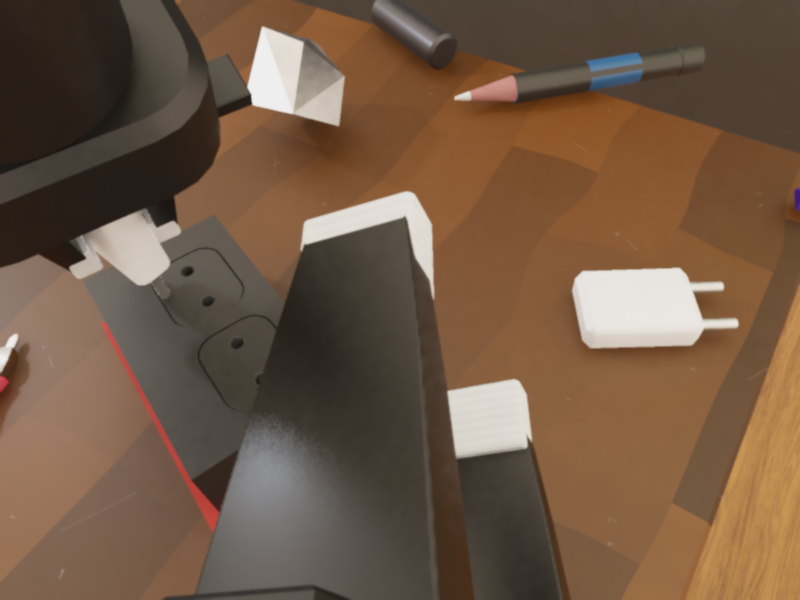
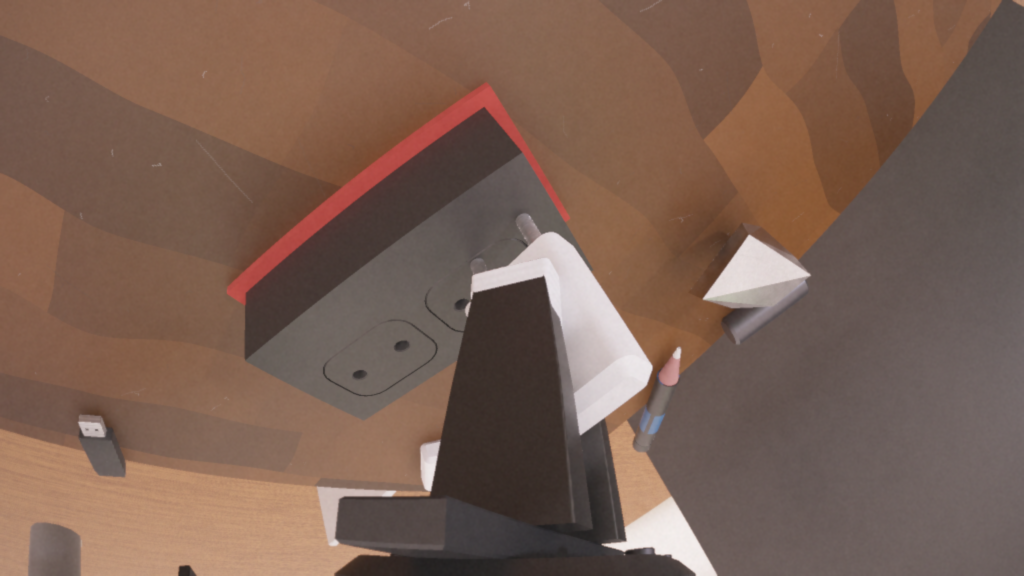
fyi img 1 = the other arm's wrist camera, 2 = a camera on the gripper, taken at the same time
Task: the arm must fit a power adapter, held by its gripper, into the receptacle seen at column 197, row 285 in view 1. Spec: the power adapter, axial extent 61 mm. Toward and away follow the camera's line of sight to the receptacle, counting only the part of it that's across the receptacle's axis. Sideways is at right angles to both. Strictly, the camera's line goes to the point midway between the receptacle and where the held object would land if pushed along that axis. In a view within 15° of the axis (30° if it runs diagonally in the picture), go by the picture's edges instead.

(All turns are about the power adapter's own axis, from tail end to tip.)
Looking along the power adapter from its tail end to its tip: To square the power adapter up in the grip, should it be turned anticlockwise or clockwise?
Clockwise
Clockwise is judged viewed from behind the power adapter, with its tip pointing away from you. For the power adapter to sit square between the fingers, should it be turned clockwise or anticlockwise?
Clockwise
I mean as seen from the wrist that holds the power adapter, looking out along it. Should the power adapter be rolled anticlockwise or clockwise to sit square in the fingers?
Clockwise
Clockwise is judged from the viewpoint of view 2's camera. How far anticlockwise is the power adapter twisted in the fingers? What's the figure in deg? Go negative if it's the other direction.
18
